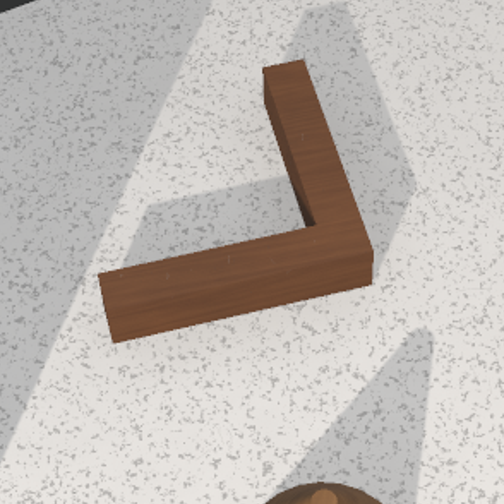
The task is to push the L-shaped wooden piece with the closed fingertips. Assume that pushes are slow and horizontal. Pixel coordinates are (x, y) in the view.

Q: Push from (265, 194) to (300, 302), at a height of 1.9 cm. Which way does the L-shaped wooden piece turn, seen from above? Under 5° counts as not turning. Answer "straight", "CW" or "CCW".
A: straight

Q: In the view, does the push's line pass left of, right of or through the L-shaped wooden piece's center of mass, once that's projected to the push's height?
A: Through it

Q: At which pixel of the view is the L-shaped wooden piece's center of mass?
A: (270, 222)
